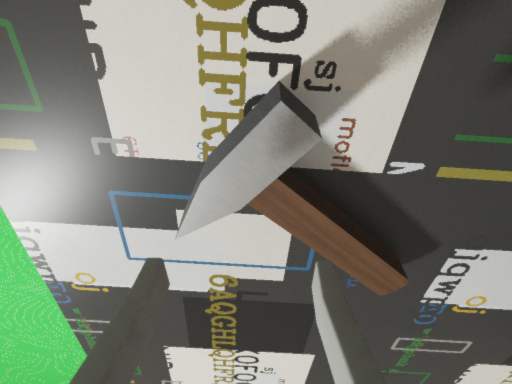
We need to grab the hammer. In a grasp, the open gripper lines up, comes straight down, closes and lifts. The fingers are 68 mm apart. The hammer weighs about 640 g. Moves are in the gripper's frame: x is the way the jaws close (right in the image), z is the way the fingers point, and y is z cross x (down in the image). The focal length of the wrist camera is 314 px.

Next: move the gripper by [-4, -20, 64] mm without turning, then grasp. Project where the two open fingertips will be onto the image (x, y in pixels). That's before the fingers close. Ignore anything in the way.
[182, 161] and [298, 162]

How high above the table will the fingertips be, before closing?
15 mm

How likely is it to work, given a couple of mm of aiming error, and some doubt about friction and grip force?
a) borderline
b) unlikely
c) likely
a

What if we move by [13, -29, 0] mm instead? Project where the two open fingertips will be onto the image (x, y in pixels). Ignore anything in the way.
[186, 228] and [353, 231]

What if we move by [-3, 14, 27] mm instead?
[178, 248] and [300, 250]
